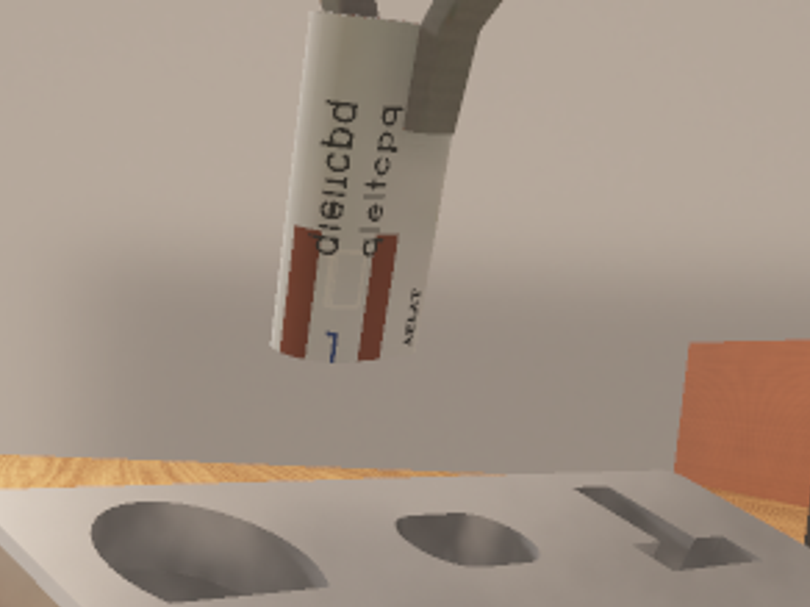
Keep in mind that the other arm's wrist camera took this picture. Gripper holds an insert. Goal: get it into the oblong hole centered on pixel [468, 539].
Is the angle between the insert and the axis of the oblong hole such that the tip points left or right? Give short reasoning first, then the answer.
Tip at (344, 347)
50 mm back along its center line: (387, 49)
If it were straight, that would be at (440, 60)
The difference has a component of 53.7 px left
At about 6.01 px/mm, that's 53.7 / 6.01 = 8.9 mm
Its back end leans asin(8.9 / 50) = 10° that way, so its tip points right
Final answer: Right
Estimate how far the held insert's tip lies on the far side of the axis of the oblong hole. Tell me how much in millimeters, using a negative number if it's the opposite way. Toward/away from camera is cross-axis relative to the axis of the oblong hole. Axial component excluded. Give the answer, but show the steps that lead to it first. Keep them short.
Tip at (344, 347), oblong hole at (468, 539)
Gap along the axis ≈ 25.0 mm
Pushed straight in, it lands at (303, 469)
Its miss has a component of 8.9 px farther from the camera
Scale that way ≈ 1.79 px/mm
Offset = 8.9 / 1.79 = 5.0 mm
Final answer: 5.0
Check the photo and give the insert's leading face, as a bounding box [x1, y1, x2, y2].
[271, 332, 415, 362]
